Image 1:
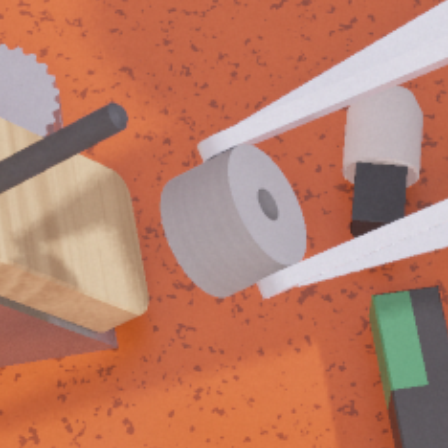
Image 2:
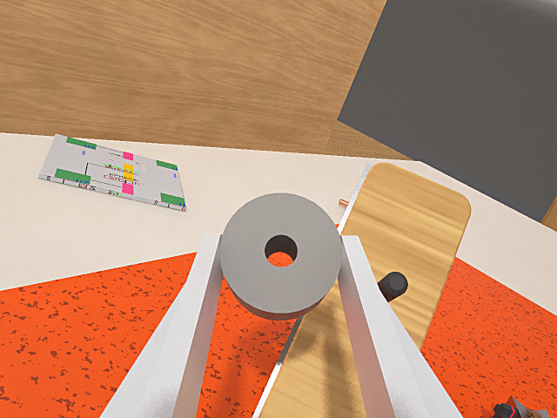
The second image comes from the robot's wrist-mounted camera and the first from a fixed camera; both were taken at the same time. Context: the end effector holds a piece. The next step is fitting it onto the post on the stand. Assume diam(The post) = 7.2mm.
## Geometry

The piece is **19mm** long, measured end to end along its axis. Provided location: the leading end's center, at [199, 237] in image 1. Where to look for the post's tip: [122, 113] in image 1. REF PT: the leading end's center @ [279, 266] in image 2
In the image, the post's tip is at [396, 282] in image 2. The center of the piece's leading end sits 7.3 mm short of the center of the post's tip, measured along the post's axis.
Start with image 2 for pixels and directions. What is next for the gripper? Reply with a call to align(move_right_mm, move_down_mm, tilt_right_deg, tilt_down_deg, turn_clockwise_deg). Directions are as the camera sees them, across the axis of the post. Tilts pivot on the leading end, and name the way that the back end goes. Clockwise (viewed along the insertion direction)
align(34.3, 3.4, 0, 0, 0)
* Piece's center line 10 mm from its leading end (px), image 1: [234, 220]
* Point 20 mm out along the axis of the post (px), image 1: [190, 77]
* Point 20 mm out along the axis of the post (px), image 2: [415, 270]
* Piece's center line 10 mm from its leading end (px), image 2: [280, 258]
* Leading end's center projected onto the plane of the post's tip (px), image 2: [279, 270]
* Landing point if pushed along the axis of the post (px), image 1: [174, 249]
